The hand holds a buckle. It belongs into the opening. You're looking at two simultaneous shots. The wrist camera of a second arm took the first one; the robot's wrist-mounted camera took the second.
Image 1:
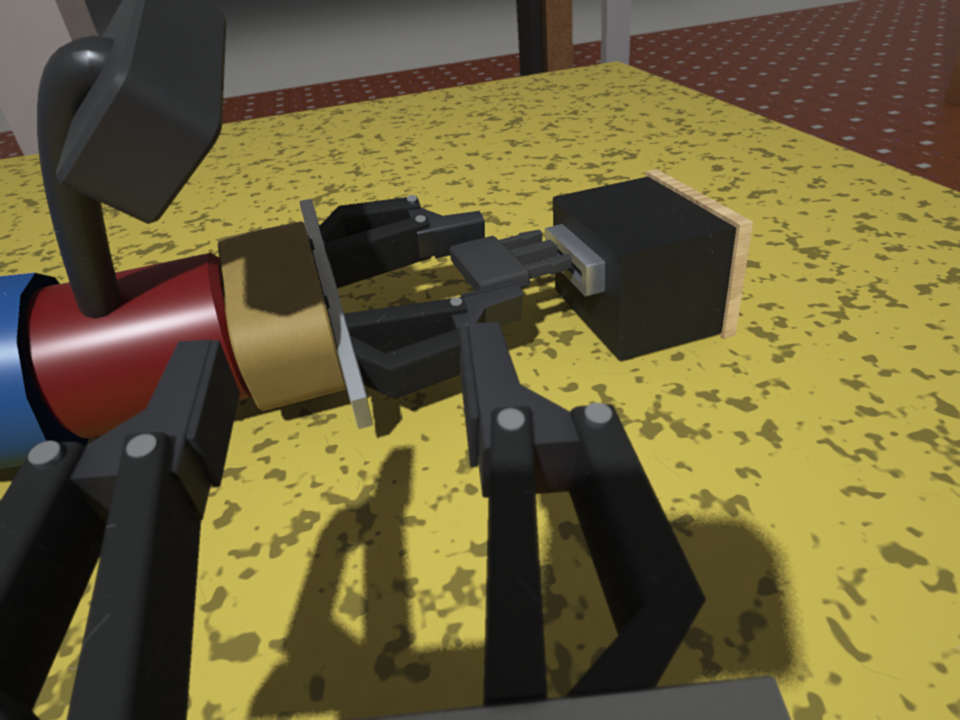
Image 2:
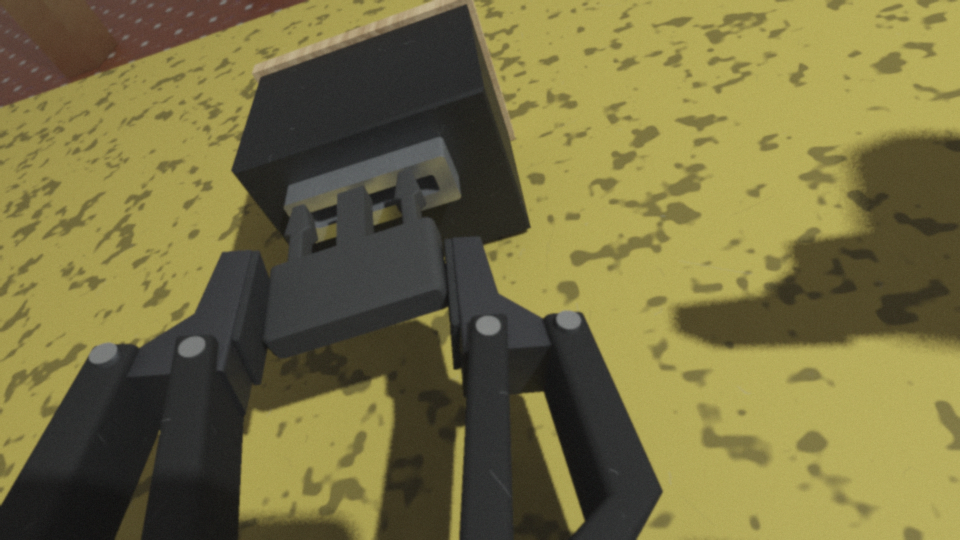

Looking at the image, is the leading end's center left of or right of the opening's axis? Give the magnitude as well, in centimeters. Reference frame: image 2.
Left, 0.48 cm
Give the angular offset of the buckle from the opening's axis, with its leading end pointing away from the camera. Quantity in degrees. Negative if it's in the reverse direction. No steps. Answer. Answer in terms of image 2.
1
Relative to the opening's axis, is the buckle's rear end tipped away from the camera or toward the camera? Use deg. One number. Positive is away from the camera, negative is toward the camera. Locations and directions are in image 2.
-1
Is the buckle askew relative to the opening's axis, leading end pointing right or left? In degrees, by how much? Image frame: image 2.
Left, 3°
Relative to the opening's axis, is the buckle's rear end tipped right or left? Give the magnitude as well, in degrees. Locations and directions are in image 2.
Right, 3°
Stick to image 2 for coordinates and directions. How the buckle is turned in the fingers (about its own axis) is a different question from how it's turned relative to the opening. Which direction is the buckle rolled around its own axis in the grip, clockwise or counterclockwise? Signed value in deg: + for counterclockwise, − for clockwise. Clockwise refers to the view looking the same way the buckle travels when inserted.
16
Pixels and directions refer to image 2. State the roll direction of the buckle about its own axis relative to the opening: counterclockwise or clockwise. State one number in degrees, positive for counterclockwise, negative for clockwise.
-1
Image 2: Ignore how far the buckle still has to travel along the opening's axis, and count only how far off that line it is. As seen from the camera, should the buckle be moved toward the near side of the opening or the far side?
far
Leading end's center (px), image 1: (554, 247)
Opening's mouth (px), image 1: (564, 260)
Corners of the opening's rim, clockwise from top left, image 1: (548, 239), (581, 271), (581, 283), (549, 251)
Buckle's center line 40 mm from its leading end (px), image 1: (471, 270)
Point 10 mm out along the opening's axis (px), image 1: (543, 265)
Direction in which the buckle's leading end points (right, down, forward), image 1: [0.93, -0.28, 0.24]
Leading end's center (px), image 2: (354, 196)
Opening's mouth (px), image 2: (373, 202)
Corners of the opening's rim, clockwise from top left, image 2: (305, 213), (433, 173), (440, 190), (316, 229)
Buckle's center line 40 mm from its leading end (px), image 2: (357, 313)
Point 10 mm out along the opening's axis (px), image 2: (372, 227)
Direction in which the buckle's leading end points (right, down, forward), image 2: [-0.16, -0.70, 0.69]
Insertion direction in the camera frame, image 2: [-0.10, -0.72, 0.69]
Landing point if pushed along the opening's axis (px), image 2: (355, 187)
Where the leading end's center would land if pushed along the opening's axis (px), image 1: (562, 246)
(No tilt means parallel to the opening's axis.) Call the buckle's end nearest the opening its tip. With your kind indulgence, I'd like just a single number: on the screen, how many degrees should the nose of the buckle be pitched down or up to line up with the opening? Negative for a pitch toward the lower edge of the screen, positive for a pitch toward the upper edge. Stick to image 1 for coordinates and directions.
-2°
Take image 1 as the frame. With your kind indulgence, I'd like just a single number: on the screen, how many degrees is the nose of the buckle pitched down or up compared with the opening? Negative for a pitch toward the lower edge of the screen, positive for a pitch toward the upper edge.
+2°
